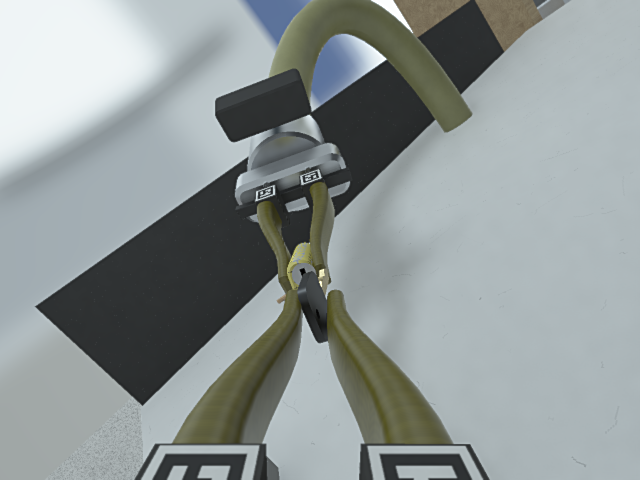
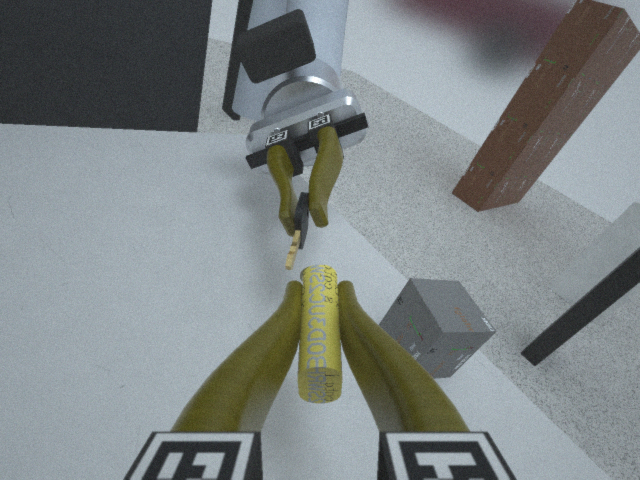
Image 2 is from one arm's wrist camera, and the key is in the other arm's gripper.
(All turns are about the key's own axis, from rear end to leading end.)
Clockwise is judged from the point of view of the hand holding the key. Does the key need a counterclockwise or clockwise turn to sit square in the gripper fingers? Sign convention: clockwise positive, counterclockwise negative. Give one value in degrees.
22.2
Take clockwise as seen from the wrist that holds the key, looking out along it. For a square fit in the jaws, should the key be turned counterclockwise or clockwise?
clockwise
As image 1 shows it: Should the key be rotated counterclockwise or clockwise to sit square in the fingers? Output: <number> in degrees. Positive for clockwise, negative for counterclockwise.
22.2
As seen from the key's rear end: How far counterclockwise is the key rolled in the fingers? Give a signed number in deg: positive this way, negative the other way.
22.2
